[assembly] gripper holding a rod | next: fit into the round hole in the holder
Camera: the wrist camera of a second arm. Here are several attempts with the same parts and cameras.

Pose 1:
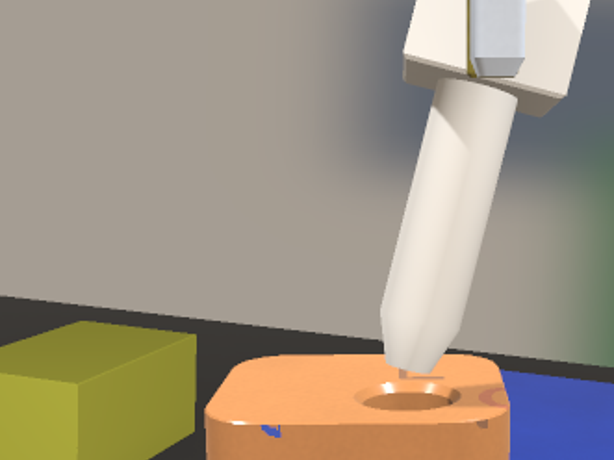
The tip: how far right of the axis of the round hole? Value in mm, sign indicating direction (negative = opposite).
0
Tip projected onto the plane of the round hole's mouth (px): (408, 402)
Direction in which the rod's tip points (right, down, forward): [-0.24, 0.97, 0.01]

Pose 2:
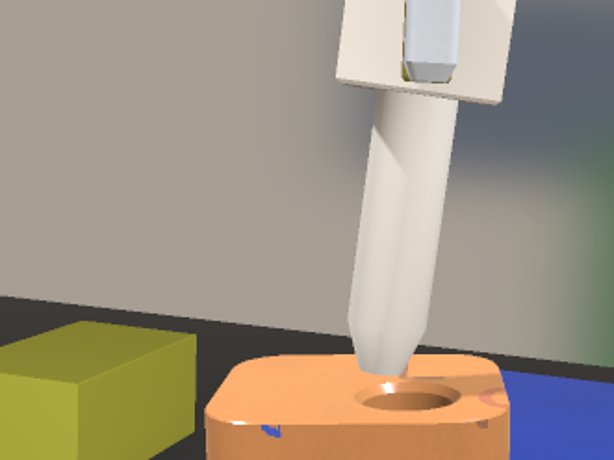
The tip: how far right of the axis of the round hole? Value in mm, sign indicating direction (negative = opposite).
-4
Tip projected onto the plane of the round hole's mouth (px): (380, 390)
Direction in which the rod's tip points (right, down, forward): [-0.14, 0.98, 0.14]

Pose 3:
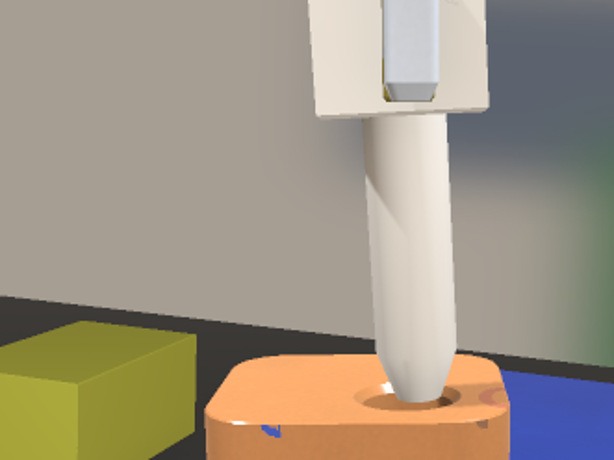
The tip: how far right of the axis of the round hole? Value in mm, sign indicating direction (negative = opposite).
1
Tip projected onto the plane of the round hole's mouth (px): (418, 397)
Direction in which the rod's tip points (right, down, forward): [0.05, 0.98, 0.18]

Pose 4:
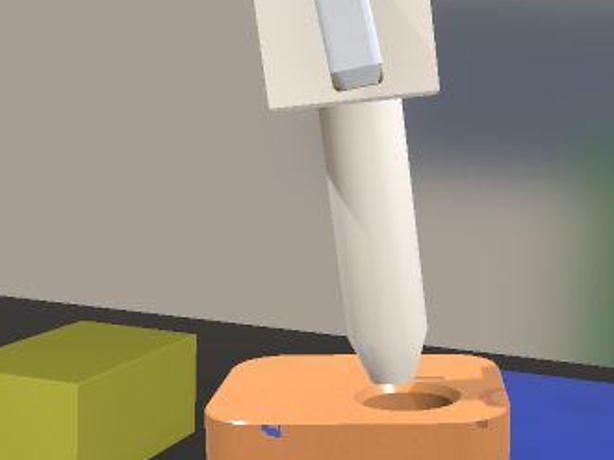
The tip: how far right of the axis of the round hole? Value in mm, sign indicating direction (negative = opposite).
-2
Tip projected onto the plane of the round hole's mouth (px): (393, 393)
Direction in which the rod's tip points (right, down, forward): [0.11, 0.97, 0.20]

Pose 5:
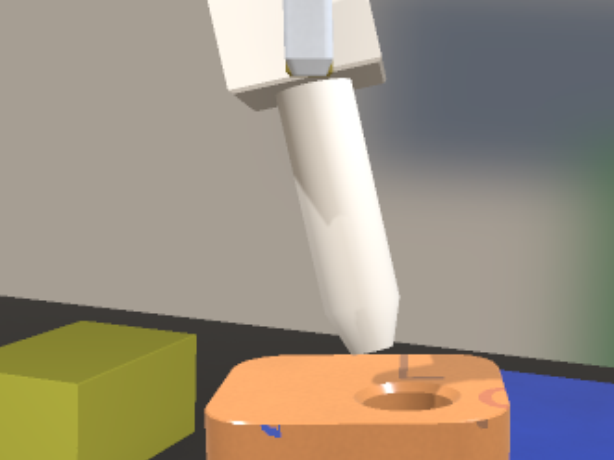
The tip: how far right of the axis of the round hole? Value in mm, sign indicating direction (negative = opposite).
-5
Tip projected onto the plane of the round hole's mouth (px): (372, 382)
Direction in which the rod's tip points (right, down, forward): [0.22, 0.98, 0.03]

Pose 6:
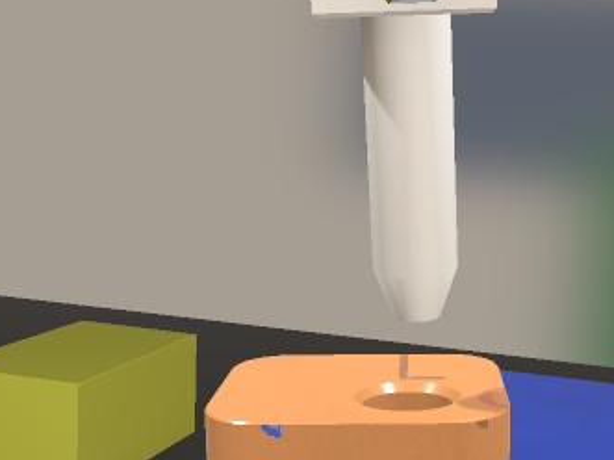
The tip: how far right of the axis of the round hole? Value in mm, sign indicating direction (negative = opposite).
1
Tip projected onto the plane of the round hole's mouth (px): (417, 406)
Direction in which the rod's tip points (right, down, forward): [0.03, 0.97, 0.24]

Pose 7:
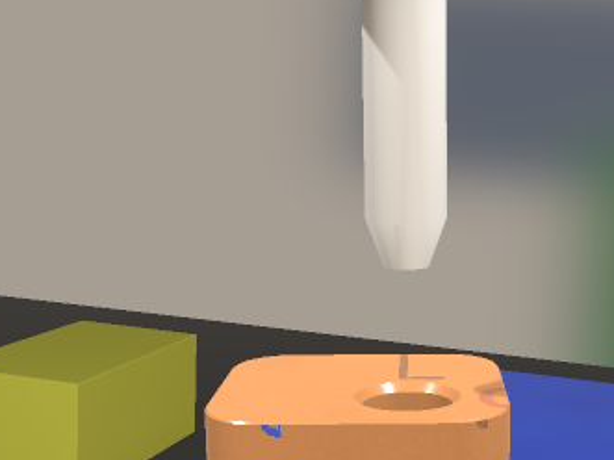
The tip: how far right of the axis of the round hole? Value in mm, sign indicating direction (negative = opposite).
0
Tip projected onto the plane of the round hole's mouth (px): (407, 395)
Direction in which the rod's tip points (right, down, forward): [0.00, 0.99, 0.15]
